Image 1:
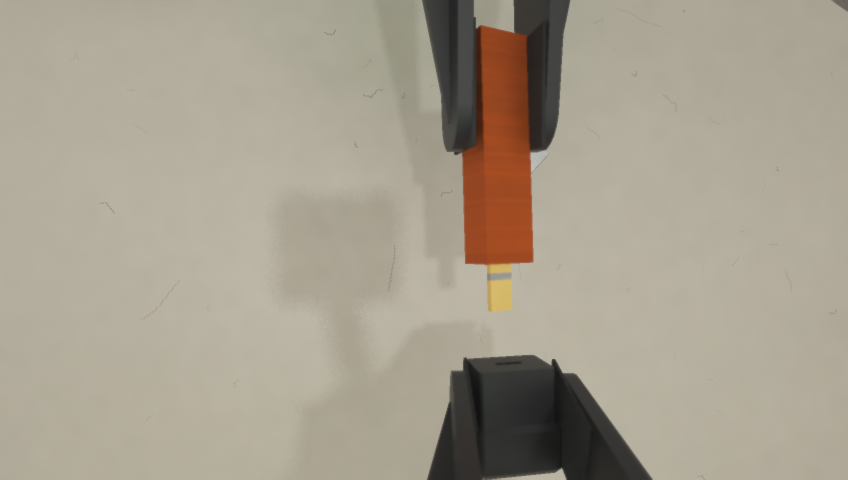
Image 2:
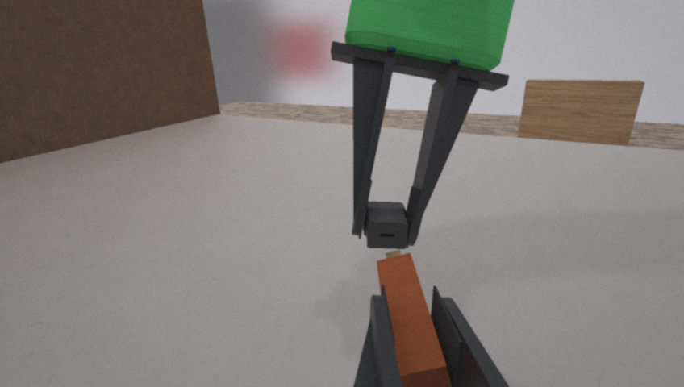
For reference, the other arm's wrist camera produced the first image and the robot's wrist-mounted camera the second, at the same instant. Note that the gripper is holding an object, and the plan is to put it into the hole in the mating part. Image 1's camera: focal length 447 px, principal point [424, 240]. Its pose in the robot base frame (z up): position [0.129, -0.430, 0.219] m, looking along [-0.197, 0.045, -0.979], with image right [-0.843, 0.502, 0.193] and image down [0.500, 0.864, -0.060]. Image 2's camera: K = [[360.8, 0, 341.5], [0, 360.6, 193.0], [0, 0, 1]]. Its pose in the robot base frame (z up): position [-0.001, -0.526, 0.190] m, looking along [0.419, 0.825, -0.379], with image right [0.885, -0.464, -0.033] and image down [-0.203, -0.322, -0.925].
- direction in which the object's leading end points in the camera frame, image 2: [0.02, -0.34, 0.94]
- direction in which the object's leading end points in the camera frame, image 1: [0.03, 1.00, -0.01]

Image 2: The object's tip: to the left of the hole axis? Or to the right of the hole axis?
right

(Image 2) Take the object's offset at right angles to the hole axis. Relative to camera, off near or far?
Far

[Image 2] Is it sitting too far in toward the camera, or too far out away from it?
Too far out away from it
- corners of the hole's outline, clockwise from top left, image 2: [380, 233], [394, 234], [394, 237], [380, 237]

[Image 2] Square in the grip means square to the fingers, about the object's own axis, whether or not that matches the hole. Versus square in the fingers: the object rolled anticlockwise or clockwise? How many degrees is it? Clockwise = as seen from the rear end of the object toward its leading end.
anticlockwise, 18°
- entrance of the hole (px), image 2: [387, 235]
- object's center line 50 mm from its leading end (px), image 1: [495, 144]
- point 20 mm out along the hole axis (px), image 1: [506, 295]

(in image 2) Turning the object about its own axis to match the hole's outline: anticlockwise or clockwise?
clockwise

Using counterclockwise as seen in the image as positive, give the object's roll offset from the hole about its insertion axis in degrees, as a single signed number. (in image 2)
18
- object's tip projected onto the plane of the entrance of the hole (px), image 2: [389, 238]
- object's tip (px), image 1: [500, 310]
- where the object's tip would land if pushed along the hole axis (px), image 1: [501, 361]

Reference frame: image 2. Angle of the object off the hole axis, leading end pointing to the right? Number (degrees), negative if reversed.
0
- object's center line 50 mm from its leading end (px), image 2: [407, 316]
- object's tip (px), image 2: [392, 252]
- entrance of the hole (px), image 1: [508, 363]

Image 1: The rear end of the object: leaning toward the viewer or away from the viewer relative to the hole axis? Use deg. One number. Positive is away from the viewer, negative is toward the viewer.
0

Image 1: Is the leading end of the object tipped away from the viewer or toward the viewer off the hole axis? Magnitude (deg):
0°
